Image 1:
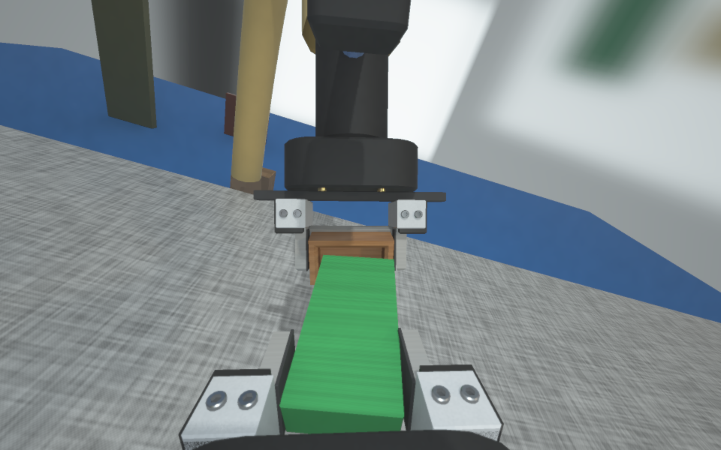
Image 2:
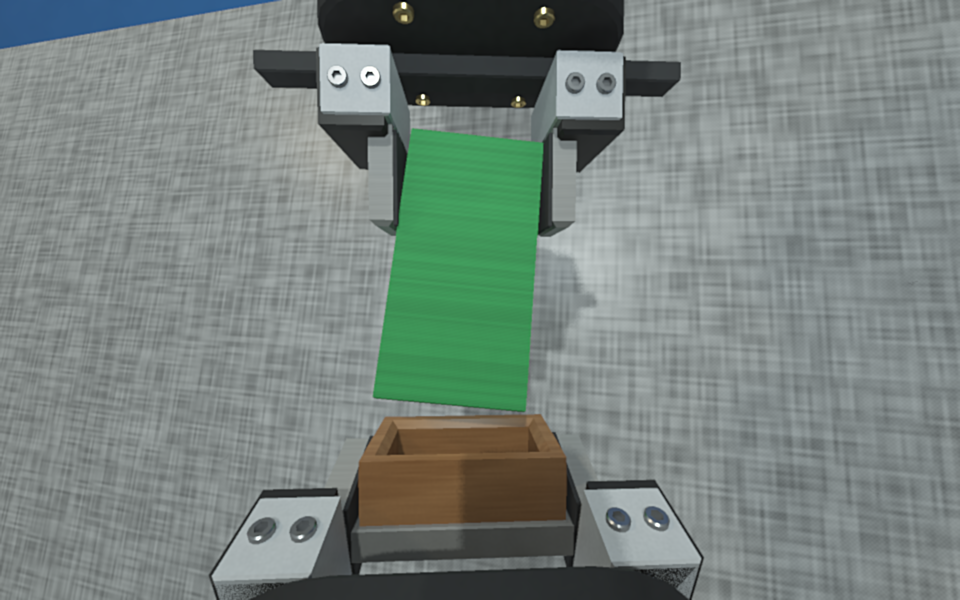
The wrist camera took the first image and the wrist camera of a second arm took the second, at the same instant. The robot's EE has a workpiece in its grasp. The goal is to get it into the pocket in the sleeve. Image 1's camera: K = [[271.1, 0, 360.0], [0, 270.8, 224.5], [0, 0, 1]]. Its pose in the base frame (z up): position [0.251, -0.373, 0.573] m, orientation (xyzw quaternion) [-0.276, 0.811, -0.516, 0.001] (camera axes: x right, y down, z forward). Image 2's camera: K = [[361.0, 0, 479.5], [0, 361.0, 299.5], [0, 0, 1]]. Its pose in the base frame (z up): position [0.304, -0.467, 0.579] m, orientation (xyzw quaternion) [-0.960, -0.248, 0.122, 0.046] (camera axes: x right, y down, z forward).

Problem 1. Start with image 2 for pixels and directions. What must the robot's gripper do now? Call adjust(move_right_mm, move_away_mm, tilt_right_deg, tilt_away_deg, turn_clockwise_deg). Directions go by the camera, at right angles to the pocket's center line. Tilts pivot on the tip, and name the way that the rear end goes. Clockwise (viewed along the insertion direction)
adjust(3.6, 1.2, -6, -14, -1)
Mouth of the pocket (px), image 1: [351, 263]
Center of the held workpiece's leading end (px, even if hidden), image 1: [358, 268]
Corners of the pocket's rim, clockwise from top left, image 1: [317, 248], [385, 248], [383, 277], [318, 277]
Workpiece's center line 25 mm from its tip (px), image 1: [354, 302]
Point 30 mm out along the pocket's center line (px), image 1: [352, 290]
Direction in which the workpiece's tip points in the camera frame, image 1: [0.06, -0.53, 0.85]
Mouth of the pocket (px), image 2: [463, 434]
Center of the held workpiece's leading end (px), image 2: [450, 402]
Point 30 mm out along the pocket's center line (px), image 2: [463, 328]
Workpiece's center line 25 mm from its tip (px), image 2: [460, 313]
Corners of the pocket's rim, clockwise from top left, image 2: [398, 422], [528, 420], [541, 448], [384, 451]
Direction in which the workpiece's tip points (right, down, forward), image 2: [-0.09, 0.98, -0.19]
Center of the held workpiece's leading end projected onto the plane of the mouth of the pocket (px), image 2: [450, 436]
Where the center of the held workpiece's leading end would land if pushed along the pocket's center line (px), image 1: [357, 261]
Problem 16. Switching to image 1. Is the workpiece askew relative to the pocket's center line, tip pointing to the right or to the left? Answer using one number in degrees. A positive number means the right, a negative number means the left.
7
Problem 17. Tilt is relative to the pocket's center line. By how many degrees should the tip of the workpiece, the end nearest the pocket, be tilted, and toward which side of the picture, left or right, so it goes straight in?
7° to the left
